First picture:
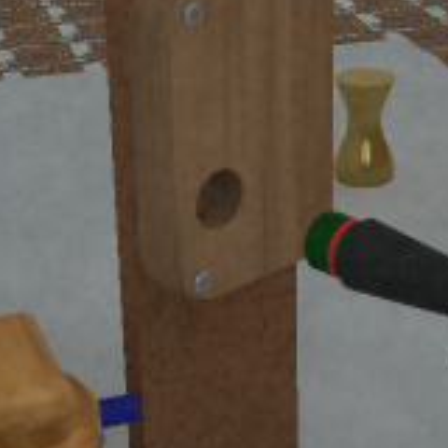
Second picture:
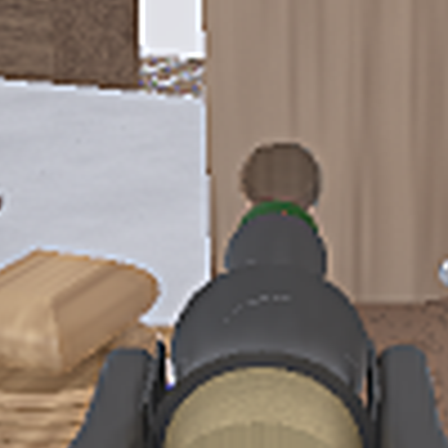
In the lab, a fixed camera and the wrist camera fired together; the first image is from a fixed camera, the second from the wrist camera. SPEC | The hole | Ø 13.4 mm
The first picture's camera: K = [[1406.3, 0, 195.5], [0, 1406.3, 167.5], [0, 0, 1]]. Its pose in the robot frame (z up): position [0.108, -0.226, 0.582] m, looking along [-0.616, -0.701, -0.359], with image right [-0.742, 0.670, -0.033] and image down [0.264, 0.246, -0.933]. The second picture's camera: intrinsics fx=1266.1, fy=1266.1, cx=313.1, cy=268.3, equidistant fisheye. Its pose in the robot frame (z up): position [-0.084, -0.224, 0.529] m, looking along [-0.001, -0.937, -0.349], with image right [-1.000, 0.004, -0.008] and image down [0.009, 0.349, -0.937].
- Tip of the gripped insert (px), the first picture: [323, 239]
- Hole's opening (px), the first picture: [221, 200]
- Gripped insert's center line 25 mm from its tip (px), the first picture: [422, 277]
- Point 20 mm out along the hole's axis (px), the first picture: [288, 226]
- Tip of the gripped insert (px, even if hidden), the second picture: [277, 238]
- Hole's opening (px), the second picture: [282, 182]
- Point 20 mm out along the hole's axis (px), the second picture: [279, 219]
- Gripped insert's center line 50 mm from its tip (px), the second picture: [267, 386]
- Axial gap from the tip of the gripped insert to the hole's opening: 29.7 mm
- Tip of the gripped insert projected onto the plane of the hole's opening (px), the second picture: [281, 181]
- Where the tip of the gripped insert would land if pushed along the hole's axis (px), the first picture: [221, 200]
